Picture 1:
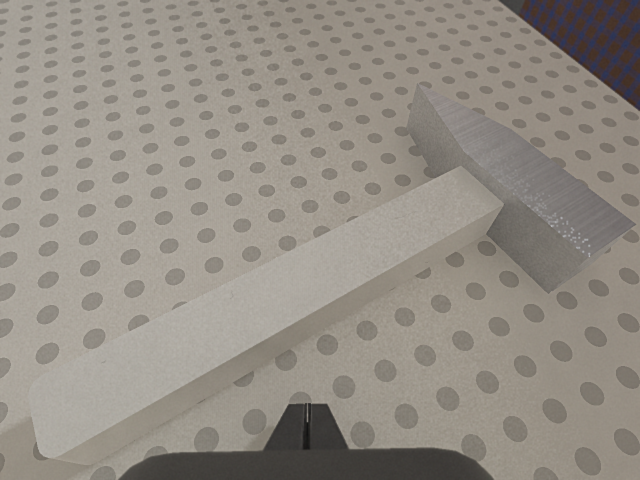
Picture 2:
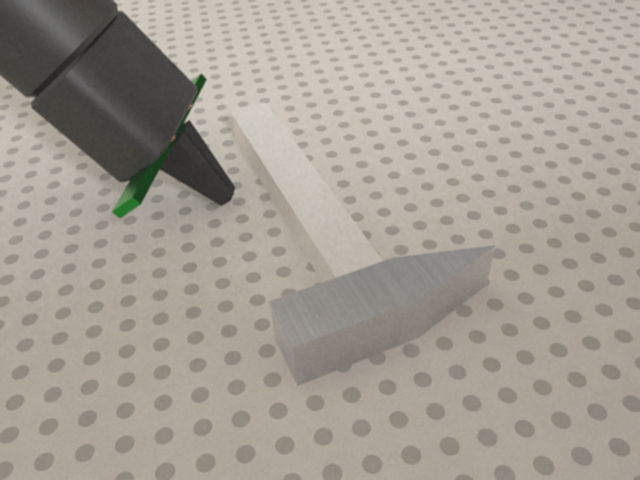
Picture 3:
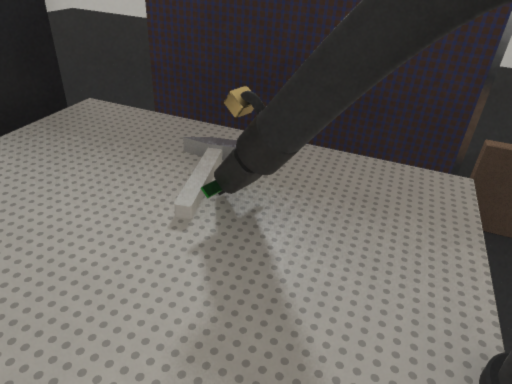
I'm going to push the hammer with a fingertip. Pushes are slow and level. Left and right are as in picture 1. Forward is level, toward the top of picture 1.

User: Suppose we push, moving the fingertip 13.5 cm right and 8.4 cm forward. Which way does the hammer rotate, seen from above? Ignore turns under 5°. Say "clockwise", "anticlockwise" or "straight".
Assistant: anticlockwise
